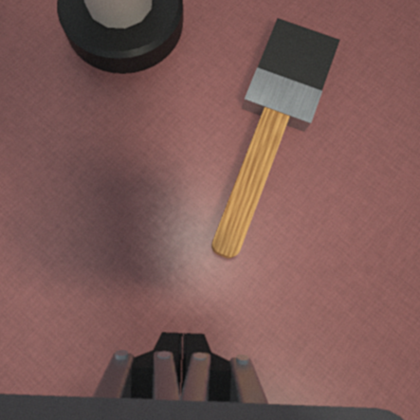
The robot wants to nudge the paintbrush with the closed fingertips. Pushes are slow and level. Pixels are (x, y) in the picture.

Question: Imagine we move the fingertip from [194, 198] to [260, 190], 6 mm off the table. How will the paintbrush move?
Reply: It slides, and turns counterclockwise by about 20° (seen from above).
